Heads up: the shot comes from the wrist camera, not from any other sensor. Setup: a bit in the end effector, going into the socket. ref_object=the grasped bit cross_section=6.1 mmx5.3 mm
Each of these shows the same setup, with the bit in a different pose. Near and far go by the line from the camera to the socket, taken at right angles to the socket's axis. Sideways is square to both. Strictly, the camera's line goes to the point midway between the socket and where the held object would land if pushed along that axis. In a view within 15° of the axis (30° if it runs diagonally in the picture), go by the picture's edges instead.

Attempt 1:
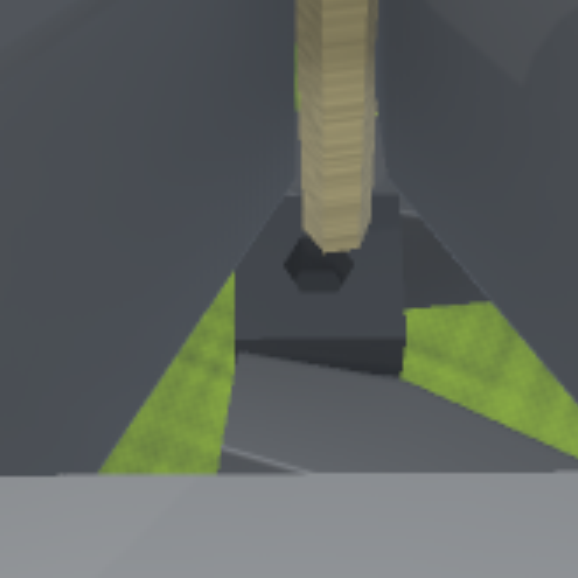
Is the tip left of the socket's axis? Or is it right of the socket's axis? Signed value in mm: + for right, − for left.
+1.5
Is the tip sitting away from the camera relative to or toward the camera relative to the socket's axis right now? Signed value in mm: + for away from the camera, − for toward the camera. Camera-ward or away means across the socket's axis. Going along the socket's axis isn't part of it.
+0.8
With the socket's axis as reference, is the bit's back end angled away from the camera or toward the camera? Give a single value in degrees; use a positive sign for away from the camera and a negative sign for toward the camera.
-5
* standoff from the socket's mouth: 6.4 mm

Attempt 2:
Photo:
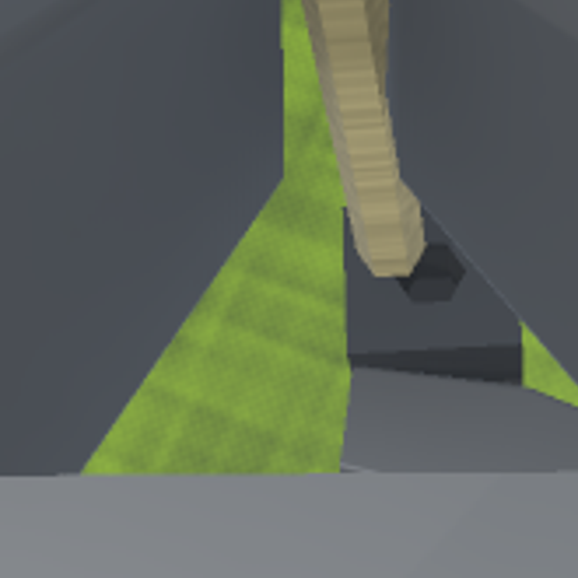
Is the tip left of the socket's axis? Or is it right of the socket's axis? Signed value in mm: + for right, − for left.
-3.1
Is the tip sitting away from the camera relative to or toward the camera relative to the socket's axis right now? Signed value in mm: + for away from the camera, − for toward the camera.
+0.4
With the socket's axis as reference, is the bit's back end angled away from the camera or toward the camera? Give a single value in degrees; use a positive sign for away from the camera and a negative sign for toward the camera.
0
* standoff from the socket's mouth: 4.9 mm

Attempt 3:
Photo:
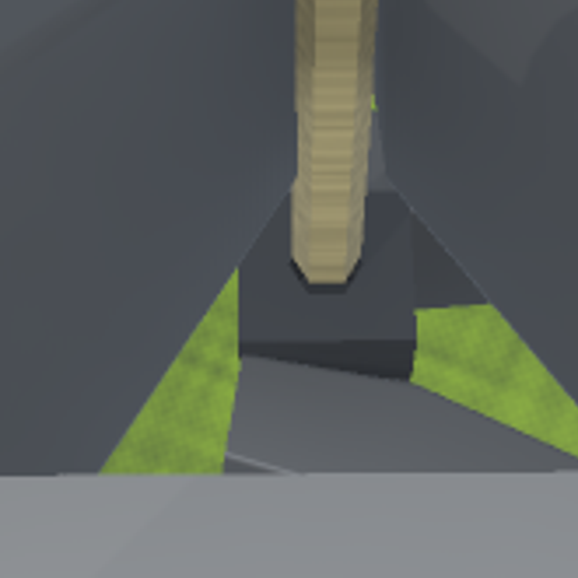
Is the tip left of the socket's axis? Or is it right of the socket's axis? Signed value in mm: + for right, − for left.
0.0
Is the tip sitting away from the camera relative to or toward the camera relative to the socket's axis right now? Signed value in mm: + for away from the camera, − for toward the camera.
0.0
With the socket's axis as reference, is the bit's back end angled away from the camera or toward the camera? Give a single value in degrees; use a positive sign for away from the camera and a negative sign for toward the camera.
0
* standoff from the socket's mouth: 1.4 mm

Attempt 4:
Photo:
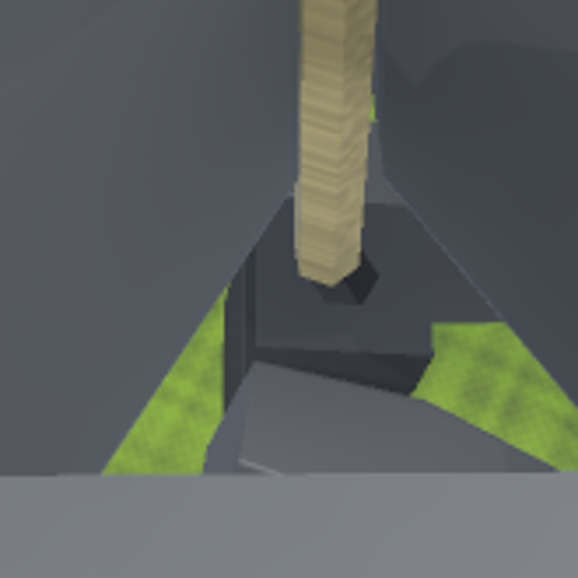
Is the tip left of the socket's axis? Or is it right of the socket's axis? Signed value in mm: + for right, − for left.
-1.9
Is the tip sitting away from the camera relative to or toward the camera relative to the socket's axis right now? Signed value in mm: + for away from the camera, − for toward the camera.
+0.7
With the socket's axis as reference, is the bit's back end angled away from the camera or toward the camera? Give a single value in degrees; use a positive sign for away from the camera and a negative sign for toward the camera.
-4
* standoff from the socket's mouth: 0.5 mm

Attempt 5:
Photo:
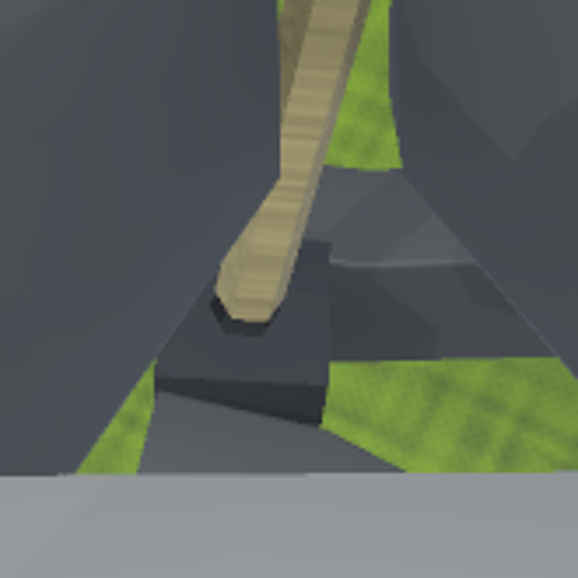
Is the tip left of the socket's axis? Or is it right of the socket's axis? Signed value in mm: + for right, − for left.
+0.3
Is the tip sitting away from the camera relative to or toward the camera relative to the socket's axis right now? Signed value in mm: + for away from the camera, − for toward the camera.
-3.3
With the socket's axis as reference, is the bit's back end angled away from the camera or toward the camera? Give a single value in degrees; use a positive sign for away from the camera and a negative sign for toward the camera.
+4
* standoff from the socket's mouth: 8.4 mm
